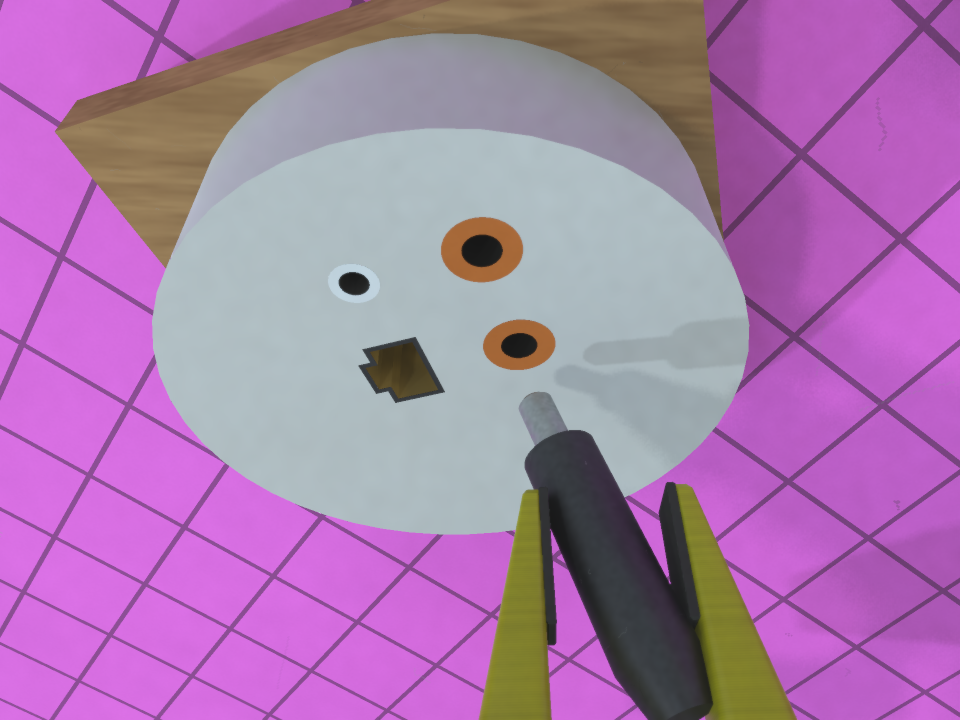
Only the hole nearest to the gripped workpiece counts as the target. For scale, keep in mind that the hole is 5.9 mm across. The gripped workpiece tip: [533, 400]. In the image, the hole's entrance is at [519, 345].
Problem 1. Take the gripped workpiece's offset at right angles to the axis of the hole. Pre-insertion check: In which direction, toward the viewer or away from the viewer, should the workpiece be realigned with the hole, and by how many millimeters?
Toward the viewer, 4 mm

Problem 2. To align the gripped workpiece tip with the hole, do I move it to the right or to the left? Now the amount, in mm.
2 mm left

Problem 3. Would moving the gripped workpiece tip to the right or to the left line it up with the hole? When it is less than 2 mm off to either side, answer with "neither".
neither

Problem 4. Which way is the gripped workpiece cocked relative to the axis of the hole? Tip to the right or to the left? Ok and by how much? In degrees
17° left
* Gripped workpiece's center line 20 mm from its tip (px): [583, 505]
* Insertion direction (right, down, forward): [-0.02, -0.73, 0.68]
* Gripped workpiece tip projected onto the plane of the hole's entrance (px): [530, 360]
